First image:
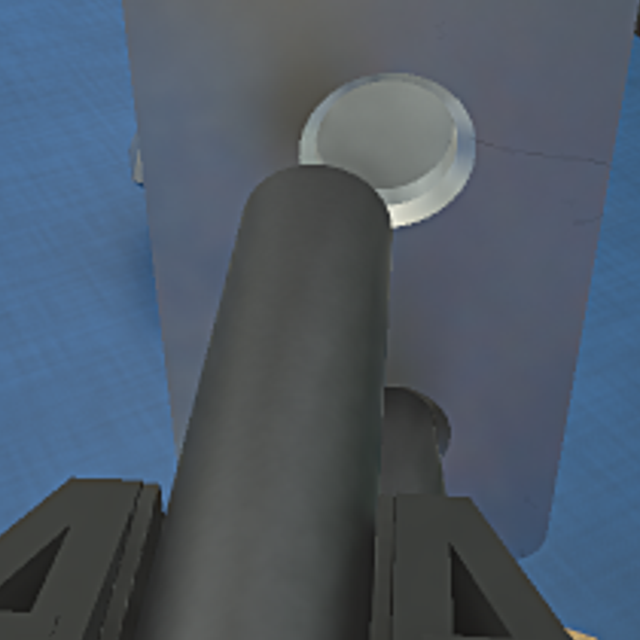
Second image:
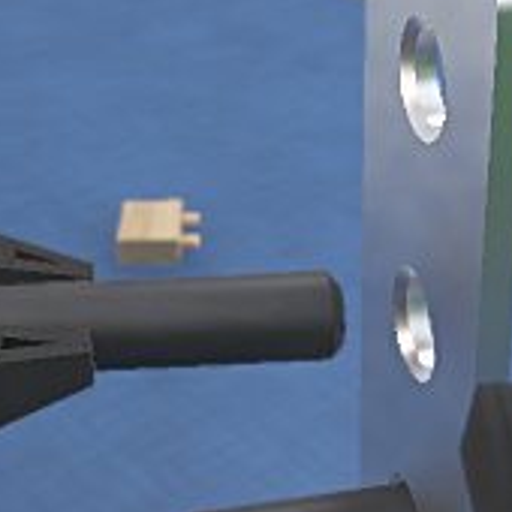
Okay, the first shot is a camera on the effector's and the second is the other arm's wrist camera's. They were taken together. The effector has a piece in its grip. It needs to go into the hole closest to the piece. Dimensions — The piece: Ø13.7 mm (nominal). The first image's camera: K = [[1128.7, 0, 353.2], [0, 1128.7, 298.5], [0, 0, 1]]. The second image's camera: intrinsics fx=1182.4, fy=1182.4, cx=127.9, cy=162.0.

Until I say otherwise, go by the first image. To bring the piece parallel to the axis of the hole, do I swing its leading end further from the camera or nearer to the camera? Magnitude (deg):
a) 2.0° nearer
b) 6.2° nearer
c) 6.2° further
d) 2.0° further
a
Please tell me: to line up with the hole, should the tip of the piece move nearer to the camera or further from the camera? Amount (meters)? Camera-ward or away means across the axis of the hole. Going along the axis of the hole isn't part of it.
nearer, 0.0006 m
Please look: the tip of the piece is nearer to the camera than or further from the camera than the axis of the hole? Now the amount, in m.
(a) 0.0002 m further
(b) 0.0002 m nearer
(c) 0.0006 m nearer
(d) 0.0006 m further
d
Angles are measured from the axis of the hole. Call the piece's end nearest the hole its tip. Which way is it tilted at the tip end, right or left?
right
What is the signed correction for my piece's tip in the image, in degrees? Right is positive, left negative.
-6.8°
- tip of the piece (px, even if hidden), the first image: (318, 218)
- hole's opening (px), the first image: (388, 153)
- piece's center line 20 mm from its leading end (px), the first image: (297, 357)
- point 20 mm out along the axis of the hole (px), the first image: (409, 276)
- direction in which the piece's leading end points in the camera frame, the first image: [0.06, -0.59, 0.81]
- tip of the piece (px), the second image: (339, 314)
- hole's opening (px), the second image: (412, 323)
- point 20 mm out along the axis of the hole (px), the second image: (280, 341)
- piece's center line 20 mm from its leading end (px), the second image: (208, 320)
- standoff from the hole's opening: 0.0089 m
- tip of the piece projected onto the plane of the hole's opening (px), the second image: (396, 306)
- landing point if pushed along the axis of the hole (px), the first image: (314, 168)
